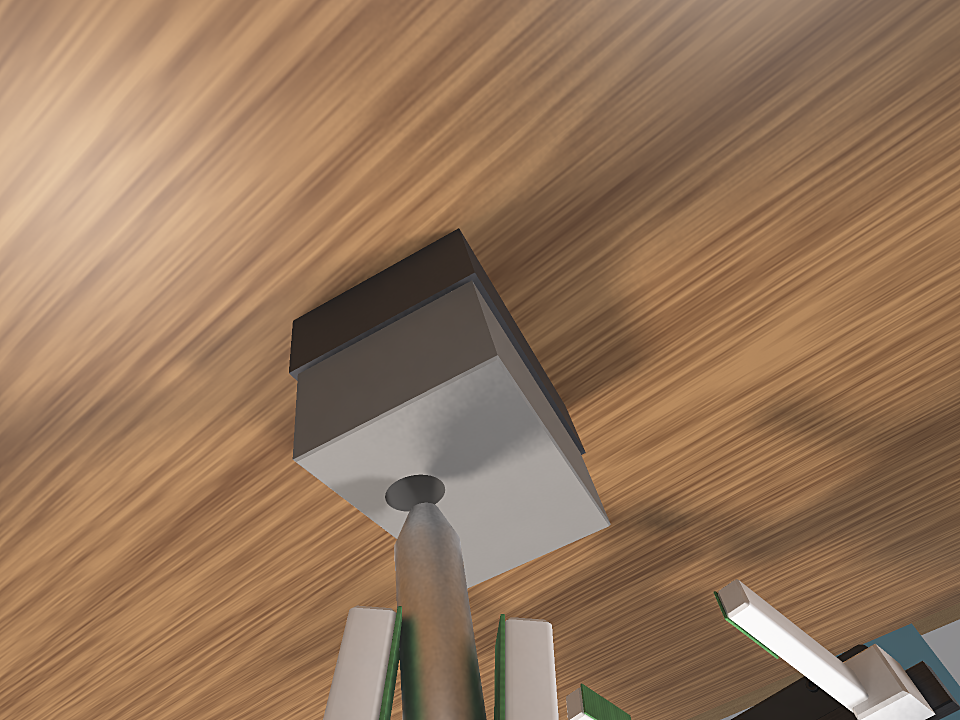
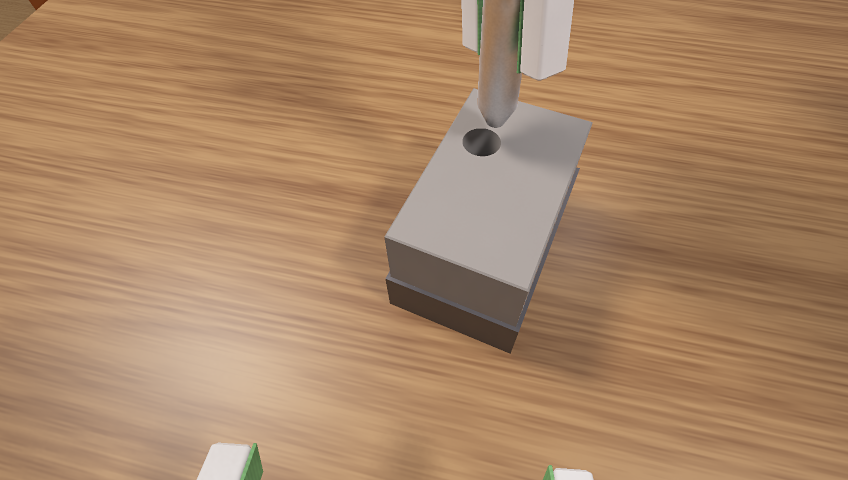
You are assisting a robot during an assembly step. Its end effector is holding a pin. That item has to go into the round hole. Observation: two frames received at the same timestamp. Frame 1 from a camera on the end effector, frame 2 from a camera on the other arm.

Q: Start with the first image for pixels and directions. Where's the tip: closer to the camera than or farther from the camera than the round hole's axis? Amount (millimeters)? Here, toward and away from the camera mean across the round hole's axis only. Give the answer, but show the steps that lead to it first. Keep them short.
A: The first image: tip at (424, 511), round hole at (415, 493)
The second image: tip at (495, 121), round hole at (481, 142)
Let g be the gap along the axis, d the offset away from the first image's camera, and s the offset to the right in the first image
s ≈ 1.3 mm
In the first image it looks 4.0 mm out along the axis: 0.81 g + 0.58 d = 4.0
In the second image it looks 7.3 mm out along the axis: 0.7 g - 0.53 d - 0.48 s = 7.3
Solving: g = 8.0 mm, d = -4.3 mm
Final answer: Closer, 4.3 mm

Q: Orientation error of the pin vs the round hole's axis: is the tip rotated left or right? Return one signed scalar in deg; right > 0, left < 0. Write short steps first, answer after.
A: Tip at (424, 511)
30 mm back along its center line: (438, 656)
If it were straight, that would be at (445, 655)
The difference has a component of 6.7 px left
At about 5.75 px/mm, that's 6.7 / 5.75 = 1.2 mm
Its rear end leans asin(1.2 / 30) = 2° that way, so its tip points right
Final answer: 2
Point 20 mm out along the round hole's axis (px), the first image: (426, 574)
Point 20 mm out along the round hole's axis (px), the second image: (486, 98)
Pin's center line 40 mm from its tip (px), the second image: (506, 11)
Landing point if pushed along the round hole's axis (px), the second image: (493, 138)
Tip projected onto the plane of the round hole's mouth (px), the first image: (419, 481)

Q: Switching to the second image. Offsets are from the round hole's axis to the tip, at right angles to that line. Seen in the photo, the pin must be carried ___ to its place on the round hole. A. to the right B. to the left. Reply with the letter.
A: B

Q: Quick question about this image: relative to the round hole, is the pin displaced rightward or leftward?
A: It's displaced rightward.
